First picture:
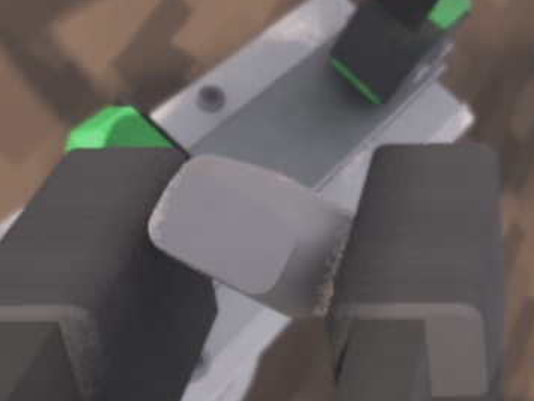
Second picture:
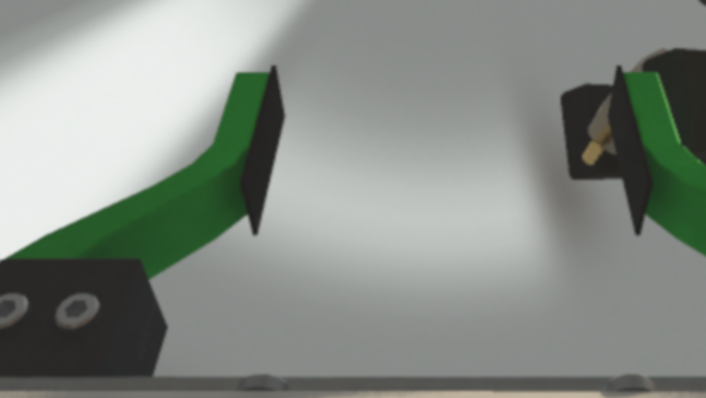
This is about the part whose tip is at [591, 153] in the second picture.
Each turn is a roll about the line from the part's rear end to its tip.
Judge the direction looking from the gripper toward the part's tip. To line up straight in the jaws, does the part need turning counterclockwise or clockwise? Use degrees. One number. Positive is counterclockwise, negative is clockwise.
25
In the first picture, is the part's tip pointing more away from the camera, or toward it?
Away
